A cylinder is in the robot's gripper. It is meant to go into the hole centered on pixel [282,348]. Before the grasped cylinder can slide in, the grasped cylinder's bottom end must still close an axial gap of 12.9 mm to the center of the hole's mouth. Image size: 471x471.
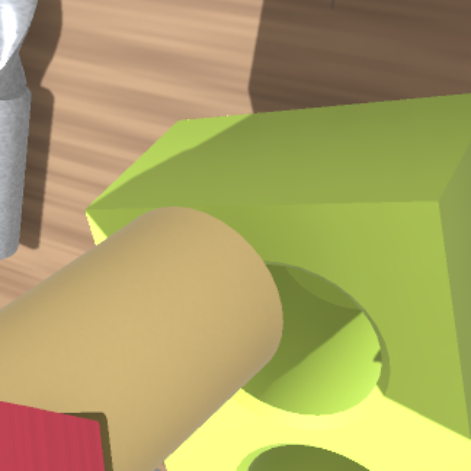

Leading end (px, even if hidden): (201, 290)
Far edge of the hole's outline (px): (243, 398)
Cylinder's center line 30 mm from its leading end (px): (72, 392)
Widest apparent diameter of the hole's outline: 192 px
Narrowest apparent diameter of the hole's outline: 136 px
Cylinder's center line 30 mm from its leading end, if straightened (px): (102, 415)
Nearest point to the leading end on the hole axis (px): (252, 396)
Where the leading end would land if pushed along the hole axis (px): (236, 246)
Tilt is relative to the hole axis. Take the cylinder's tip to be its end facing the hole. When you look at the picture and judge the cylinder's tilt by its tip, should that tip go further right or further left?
The tip should go further left.
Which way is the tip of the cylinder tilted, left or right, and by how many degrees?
Right, 9 degrees
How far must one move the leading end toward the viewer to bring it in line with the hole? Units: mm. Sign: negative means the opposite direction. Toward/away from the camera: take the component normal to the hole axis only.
-13
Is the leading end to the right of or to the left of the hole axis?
Left
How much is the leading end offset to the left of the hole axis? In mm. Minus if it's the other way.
+15
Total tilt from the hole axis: 9°
